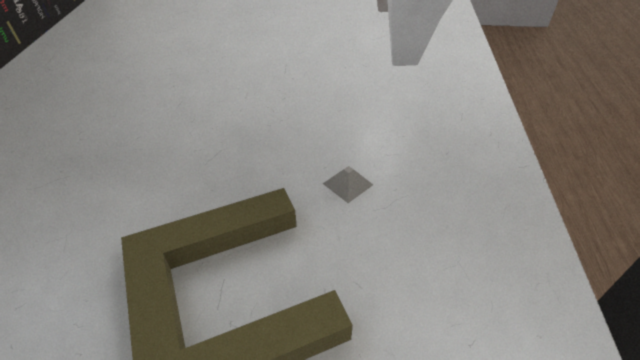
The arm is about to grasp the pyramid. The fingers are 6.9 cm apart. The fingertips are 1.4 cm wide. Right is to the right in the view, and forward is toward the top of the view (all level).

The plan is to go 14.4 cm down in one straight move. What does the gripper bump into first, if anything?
The table
